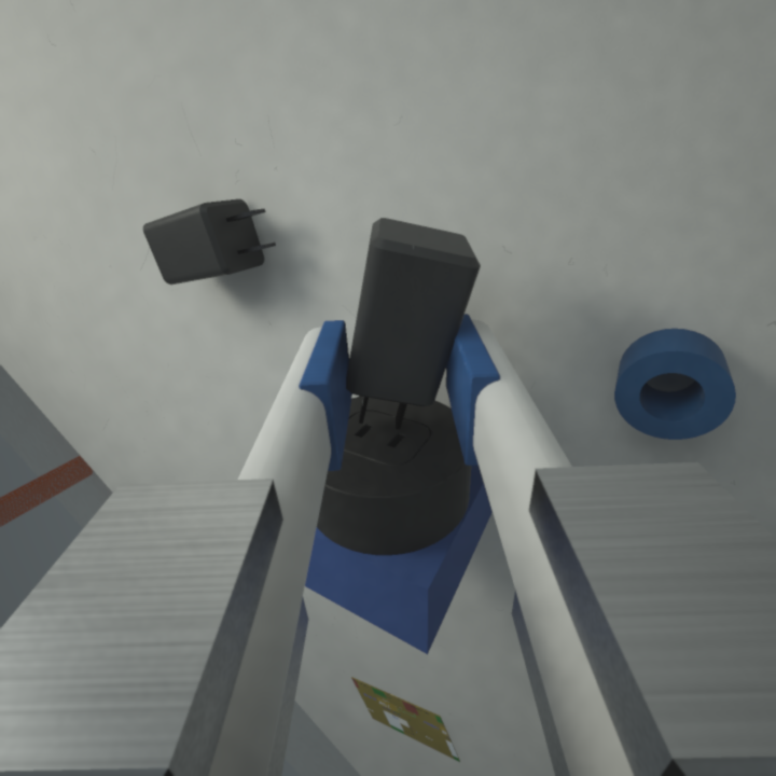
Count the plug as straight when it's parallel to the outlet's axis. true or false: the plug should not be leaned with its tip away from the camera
true

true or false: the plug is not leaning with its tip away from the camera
false

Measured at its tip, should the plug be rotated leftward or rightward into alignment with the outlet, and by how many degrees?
Rightward, 14°

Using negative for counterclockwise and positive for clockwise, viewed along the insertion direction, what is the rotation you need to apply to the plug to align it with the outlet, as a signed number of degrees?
+30°

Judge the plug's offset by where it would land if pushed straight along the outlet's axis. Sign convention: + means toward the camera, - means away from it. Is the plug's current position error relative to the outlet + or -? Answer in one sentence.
The error is -.
